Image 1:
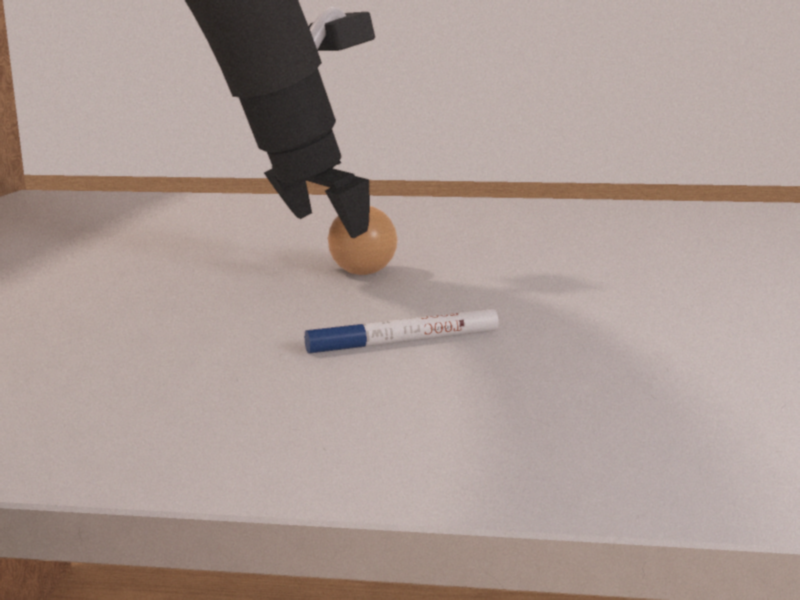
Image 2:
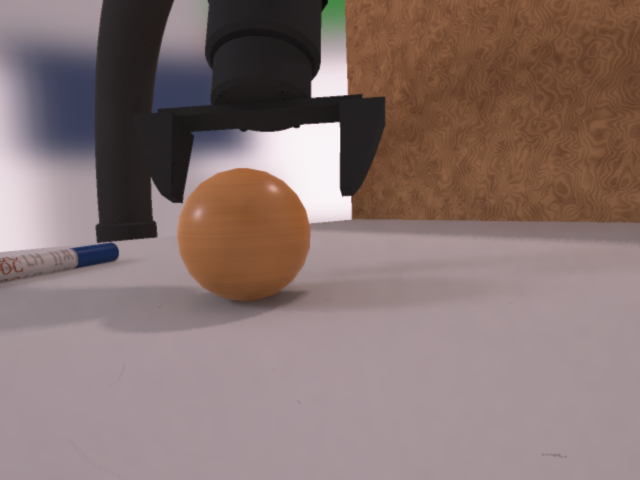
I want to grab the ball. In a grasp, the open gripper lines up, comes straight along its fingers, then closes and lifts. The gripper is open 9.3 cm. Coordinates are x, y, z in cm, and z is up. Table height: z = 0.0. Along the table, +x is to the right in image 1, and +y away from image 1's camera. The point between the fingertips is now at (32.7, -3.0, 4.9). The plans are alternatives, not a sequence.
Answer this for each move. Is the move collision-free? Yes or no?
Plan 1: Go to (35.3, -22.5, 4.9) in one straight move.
Yes
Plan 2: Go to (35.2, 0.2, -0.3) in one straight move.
No
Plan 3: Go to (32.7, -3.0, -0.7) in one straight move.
No
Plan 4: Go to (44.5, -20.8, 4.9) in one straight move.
Yes
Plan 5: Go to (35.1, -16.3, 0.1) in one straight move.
No
